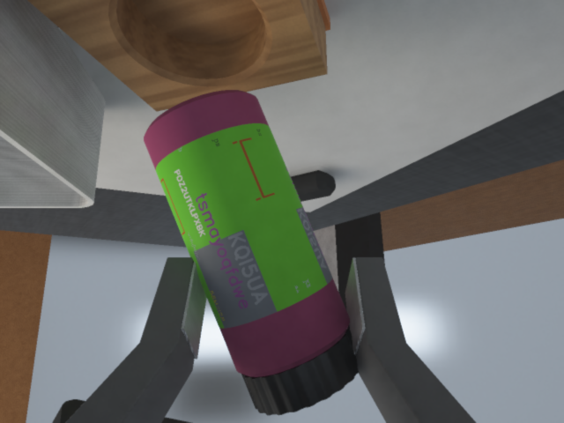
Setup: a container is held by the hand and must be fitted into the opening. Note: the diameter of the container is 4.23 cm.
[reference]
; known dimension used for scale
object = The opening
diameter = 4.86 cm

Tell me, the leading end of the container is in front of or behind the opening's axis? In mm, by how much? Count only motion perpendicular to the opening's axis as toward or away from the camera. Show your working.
Leading end at (200,117), opening at (193,37)
Gap along the axis ≈ 20.9 mm
Pushed straight in, it lands at (204,69)
Its miss has a component of 29.3 px away from the viewer
Scale that way ≈ 1.93 px/mm
Offset = 29.3 / 1.93 = 15.2 mm
Answer: behind, 15.2 mm
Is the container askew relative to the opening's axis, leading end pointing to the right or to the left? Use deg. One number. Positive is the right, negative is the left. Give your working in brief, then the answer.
Leading end at (200,117)
50 mm back along its center line: (254,247)
If it were straight, that would be at (189,255)
The difference has a component of 66.8 px to the right
At about 3.04 px/mm, that's 66.8 / 3.04 = 22.0 mm
Its tail end leans asin(22.0 / 50) = 26° that way, so its leading end points to the left
Answer: -26
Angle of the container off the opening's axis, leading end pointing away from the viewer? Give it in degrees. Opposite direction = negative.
-10
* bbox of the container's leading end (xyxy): [147, 89, 250, 141]
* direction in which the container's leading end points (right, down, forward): [-0.39, -0.92, 0.04]
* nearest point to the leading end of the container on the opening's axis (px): (188,89)
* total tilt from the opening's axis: 28°
